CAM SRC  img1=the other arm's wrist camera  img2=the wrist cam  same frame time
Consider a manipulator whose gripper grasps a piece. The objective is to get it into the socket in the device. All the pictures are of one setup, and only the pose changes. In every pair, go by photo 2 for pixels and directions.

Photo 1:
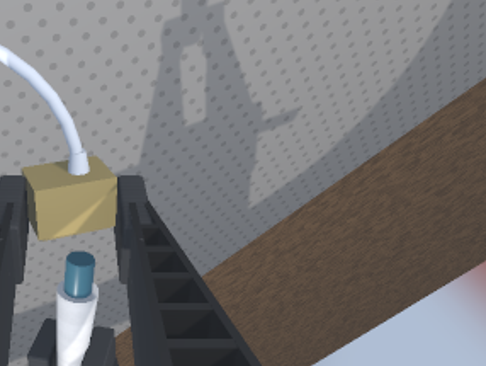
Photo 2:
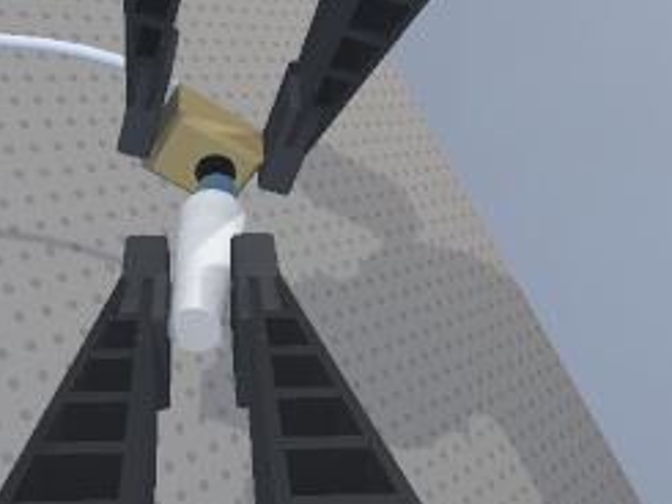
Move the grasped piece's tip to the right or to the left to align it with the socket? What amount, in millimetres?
0.1 mm left
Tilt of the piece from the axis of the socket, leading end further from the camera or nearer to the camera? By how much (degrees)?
3° further
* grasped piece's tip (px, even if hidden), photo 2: [217, 192]

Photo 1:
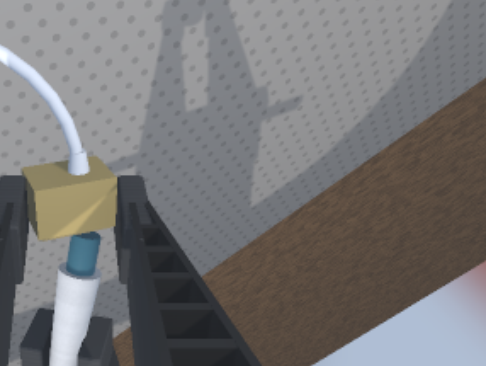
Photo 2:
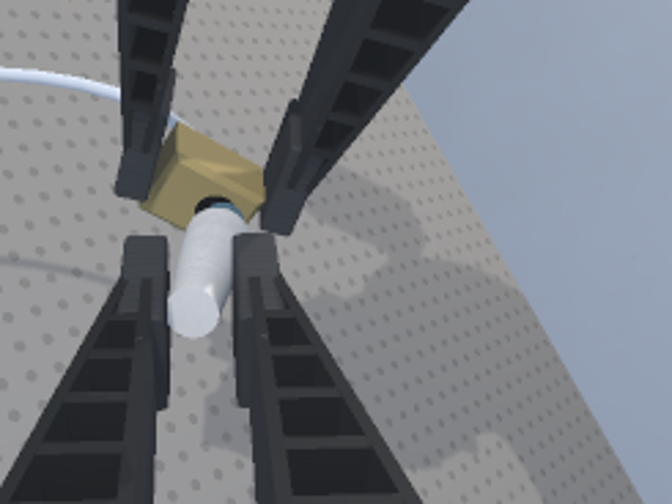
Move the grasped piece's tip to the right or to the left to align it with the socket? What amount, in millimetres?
1.8 mm left
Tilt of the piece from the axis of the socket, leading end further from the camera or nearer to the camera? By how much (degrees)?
15° further
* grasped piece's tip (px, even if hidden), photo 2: [223, 221]

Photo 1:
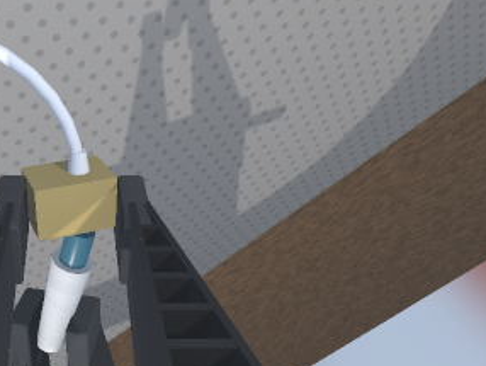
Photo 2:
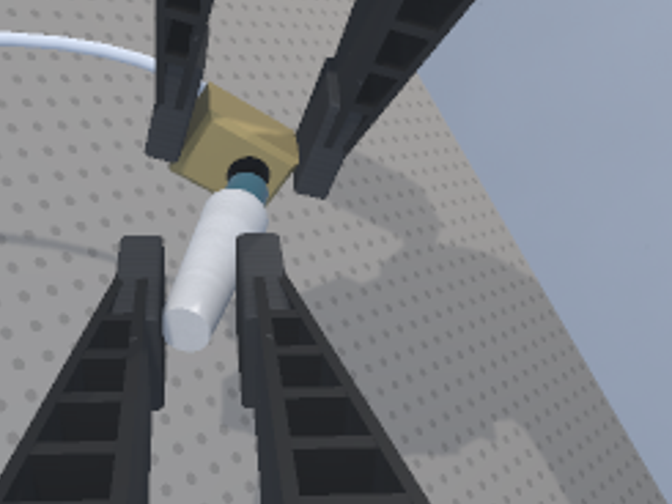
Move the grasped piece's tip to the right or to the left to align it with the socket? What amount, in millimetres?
0.4 mm right
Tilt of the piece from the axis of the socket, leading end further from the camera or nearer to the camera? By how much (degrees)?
3° further
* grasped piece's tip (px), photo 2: [247, 190]

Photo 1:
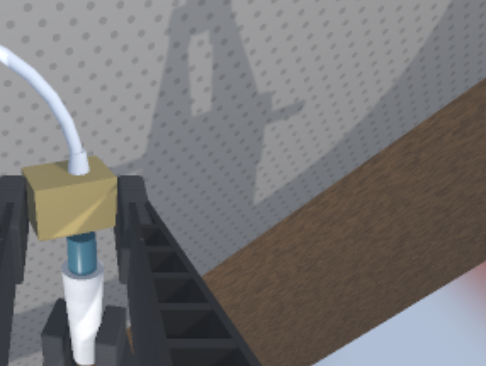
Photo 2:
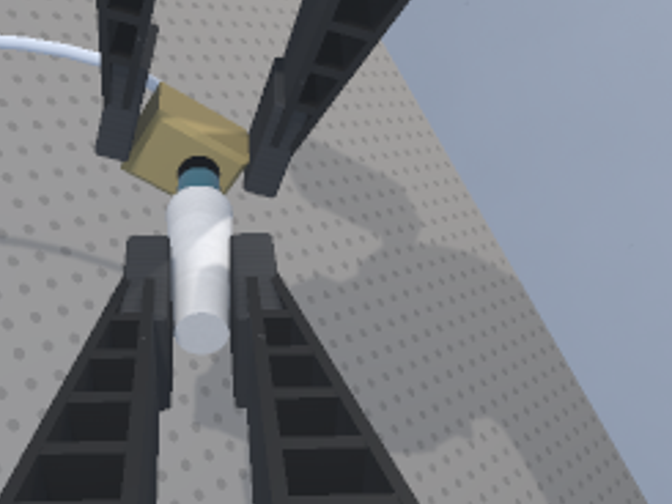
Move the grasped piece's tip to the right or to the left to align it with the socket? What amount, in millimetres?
0.0 mm
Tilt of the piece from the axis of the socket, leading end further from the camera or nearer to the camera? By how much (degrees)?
0°
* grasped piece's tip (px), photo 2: [198, 185]

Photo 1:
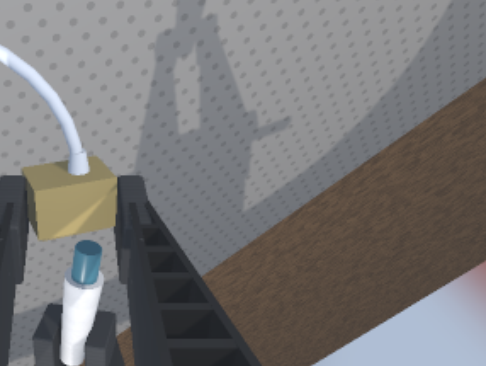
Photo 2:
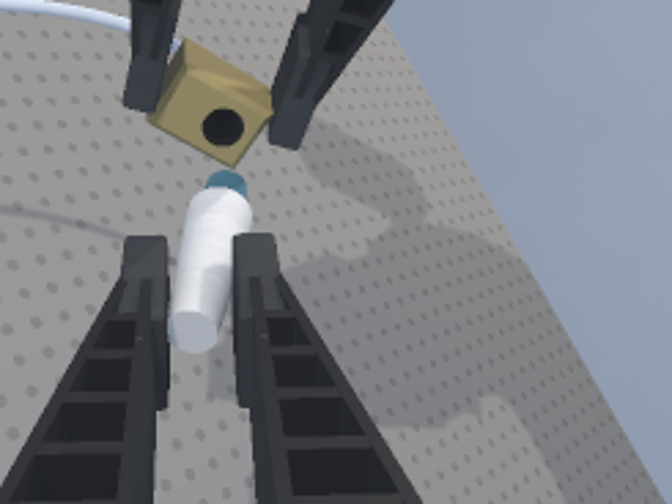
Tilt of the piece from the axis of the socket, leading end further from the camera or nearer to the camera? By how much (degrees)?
1° further
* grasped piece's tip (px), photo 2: [226, 188]

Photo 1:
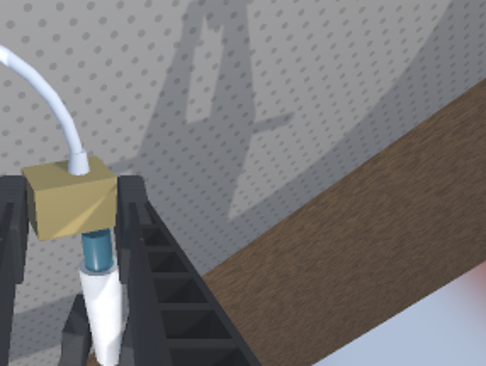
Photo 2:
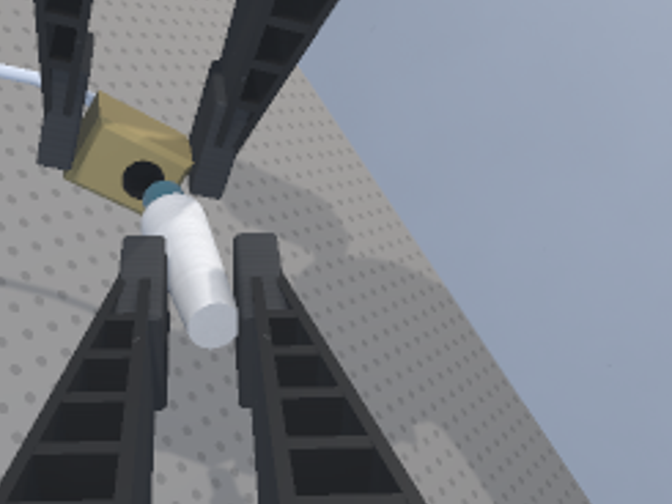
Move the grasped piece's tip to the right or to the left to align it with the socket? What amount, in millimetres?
3.6 mm left
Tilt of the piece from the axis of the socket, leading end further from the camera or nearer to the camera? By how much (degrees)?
2° further
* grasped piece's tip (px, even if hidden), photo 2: [163, 198]
